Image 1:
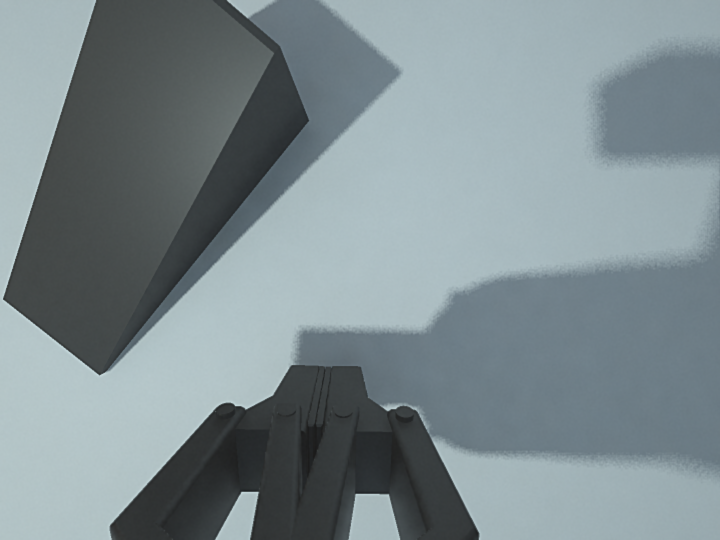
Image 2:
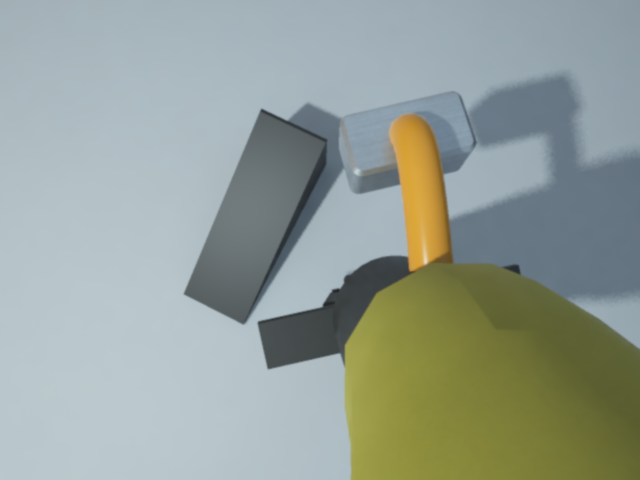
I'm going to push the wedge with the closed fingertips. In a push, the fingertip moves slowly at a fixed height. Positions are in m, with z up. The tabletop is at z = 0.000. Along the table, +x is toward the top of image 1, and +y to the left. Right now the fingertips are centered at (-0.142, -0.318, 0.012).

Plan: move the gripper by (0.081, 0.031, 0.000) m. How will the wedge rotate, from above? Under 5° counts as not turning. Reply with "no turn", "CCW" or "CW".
CCW

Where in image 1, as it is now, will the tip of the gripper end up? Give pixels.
(223, 138)

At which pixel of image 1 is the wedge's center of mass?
(163, 162)

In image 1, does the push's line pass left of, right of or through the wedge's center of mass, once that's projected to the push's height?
Right of it
